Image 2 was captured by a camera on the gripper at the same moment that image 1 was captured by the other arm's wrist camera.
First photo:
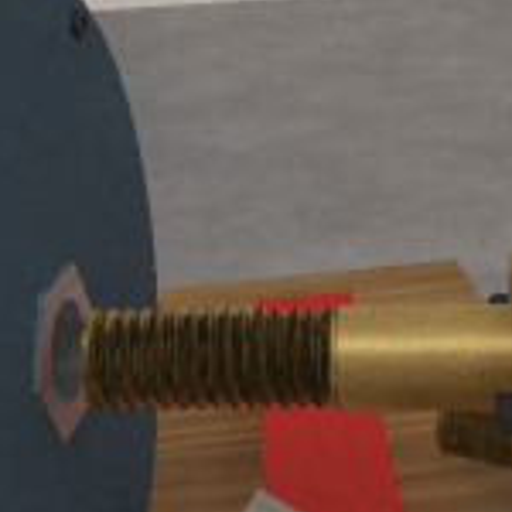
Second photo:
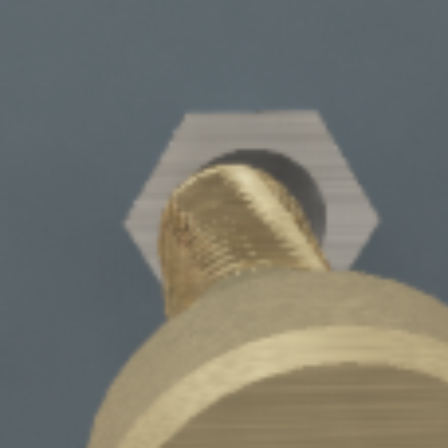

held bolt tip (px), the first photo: (92,359)
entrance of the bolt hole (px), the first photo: (69,352)
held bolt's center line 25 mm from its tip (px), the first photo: (222,358)
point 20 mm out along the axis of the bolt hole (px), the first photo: (169,352)
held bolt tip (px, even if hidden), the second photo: (229,234)
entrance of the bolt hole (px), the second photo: (251,222)
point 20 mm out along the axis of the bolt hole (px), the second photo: (260,263)
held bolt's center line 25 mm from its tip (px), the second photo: (247,290)
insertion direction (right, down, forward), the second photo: [0.04, -0.29, 0.96]
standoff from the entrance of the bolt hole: 6 mm
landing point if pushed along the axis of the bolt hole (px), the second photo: (227,222)
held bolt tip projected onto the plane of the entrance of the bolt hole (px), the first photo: (63,359)

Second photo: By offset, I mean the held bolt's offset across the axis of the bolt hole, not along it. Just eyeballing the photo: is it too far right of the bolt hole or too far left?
It's too far left.

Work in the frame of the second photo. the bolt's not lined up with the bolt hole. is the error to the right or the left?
to the left

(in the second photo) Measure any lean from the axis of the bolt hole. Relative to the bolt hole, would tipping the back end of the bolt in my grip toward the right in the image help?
No

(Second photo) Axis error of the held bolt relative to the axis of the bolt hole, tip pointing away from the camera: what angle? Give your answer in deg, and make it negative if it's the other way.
-1
